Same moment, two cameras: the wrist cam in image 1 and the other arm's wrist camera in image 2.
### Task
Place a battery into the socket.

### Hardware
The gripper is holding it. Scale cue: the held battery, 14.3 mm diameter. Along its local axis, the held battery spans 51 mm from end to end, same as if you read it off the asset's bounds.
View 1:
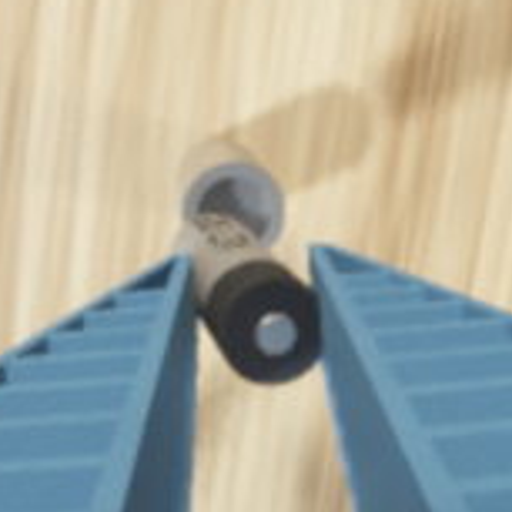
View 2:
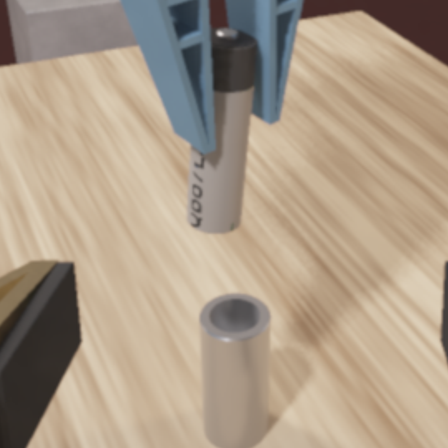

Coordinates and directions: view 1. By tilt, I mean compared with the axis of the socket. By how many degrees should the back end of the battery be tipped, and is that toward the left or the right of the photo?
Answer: 6°, toward the left.
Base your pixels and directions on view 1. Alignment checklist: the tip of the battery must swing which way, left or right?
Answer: right
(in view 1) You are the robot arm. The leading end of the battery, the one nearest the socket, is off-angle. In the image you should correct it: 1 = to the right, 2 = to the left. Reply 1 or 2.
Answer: 1
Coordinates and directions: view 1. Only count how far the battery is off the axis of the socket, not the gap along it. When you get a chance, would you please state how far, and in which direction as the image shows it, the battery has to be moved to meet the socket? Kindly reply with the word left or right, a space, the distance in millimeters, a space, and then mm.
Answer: right 6.8 mm
